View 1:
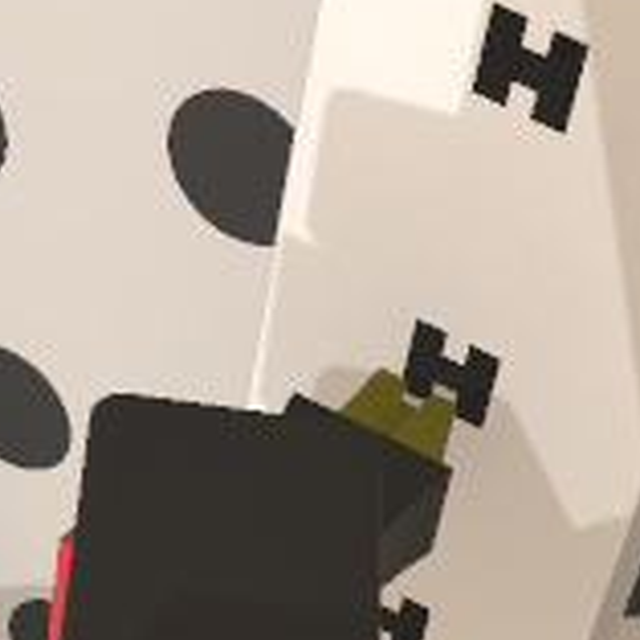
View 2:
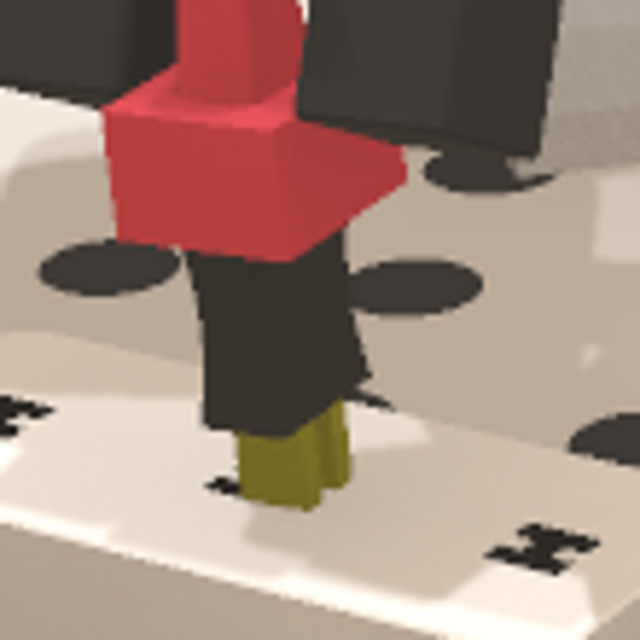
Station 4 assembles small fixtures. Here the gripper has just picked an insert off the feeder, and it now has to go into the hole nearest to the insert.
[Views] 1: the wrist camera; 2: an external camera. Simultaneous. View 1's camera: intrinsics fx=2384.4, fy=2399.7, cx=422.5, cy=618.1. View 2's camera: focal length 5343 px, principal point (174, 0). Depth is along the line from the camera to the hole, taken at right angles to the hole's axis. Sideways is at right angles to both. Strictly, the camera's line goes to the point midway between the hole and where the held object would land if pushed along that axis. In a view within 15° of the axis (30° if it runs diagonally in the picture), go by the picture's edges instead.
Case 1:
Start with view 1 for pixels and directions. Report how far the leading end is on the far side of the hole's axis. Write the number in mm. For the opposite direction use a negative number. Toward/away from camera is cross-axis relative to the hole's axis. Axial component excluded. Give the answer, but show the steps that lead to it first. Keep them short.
View 1: leading end at (412, 418), hole at (449, 374)
View 2: leading end at (298, 491), hole at (262, 480)
Let g be the gap along the axis, d the offset away from view 1's camera, and s the offset to the right in view 1
s ≈ 0.0 mm
In view 1 it looks 3.6 mm out along the axis: 0.69 g + 0.72 d = 3.6
In view 2 it looks -0.9 mm out along the axis: 0.9 g - 0.35 d + 0.24 s = -0.9
Solving: g = 0.7 mm, d = 4.3 mm
=> 4.3
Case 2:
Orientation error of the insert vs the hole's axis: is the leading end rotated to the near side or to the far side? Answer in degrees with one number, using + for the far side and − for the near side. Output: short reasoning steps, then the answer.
If it were straight, the insert would be seen about 45° from end-on
It's seen about 42° from end-on
Its rear end leans 45 - 42 = 3° to the near side, so its leading end points to the far side
=> 3
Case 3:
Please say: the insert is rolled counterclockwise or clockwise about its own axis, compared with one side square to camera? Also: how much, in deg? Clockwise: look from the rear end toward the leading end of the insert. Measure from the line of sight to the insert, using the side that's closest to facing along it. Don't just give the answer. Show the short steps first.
Across its leading end, its midline runs from (374, 400) to (450, 436)
Square to the camera, that would run from (380, 388) to (444, 448)
So it's rolled about 23° counterclockwise
=> 23° counterclockwise
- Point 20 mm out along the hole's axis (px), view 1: (293, 561)
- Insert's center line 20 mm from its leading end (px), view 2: (264, 221)
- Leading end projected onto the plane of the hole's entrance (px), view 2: (298, 500)
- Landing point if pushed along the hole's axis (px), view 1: (417, 412)
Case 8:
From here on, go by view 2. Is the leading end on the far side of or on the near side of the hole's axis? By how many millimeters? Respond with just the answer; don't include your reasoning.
3.6 mm to the near side
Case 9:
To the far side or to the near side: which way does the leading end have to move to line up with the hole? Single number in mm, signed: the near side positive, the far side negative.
-3.6
